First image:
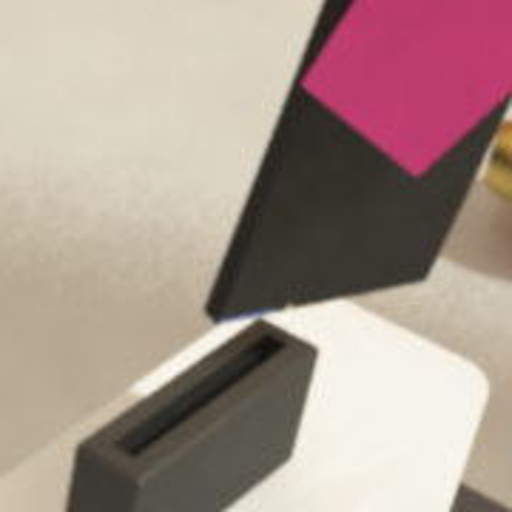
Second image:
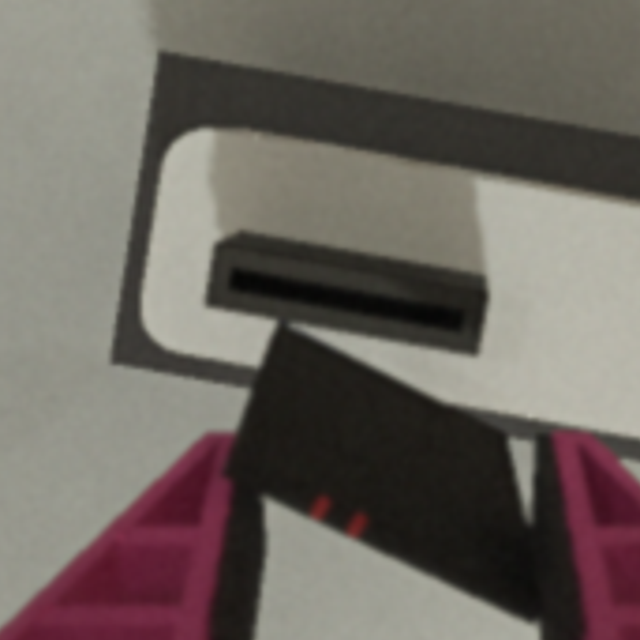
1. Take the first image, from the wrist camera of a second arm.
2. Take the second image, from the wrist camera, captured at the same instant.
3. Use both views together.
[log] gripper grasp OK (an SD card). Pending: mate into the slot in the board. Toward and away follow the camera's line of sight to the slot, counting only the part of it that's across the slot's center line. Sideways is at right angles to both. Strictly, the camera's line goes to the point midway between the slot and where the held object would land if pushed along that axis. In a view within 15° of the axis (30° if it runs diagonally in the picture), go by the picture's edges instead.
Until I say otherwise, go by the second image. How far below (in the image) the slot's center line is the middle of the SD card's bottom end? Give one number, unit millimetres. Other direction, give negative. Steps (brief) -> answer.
Leading end at (389, 385), slot at (345, 300)
Gap along the axis ≈ 10.8 mm
Pushed straight in, it lands at (395, 362)
Its miss has a component of 62.5 px down in the image
Scale that way ≈ 9.74 px/mm
Offset = 62.5 / 9.74 = 6.4 mm
So: 6.4

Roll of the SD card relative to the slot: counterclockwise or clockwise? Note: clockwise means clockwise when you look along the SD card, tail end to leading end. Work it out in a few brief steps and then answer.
Across its leading end, its midline runs from (274, 327) to (501, 441)
Matched to the slot, that would run from (262, 364) to (515, 405)
So it's rolled about 18° clockwise
So: Clockwise

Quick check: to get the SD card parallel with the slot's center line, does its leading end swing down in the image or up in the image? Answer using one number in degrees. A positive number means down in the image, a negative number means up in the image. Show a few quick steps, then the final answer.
Leading end at (389, 385)
30 mm back along its center line: (385, 527)
If it were straight, that would be at (362, 477)
The difference has a component of 51.2 px down in the image
At about 14.2 px/mm, that's 51.2 / 14.2 = 3.6 mm
Its tail end leans asin(3.6 / 30) = 7° that way, so its leading end points up in the image
So: 7

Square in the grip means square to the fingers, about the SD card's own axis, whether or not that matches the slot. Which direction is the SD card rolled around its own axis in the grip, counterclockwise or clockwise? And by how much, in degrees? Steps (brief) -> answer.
Across its leading end, its midline runs from (274, 327) to (501, 441)
Square in the fingers, that would run from (260, 385) to (517, 385)
So it's rolled about 27° clockwise
So: Clockwise, 27°

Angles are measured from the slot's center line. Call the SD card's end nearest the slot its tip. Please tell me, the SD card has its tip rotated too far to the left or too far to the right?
Too far to the left.
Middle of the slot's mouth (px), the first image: (203, 393)
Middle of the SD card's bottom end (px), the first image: (316, 297)
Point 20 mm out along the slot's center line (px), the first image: (243, 209)
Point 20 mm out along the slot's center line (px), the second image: (323, 333)
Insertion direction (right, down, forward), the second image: [0.04, -0.08, 1.00]
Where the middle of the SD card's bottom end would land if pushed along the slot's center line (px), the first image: (292, 392)

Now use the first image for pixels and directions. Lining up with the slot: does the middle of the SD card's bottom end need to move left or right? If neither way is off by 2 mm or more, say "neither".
Left

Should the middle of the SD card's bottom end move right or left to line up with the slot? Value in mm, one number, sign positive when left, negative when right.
7.6

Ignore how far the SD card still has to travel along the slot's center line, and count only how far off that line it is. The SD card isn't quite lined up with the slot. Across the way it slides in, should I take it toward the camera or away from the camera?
toward

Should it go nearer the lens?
Yes
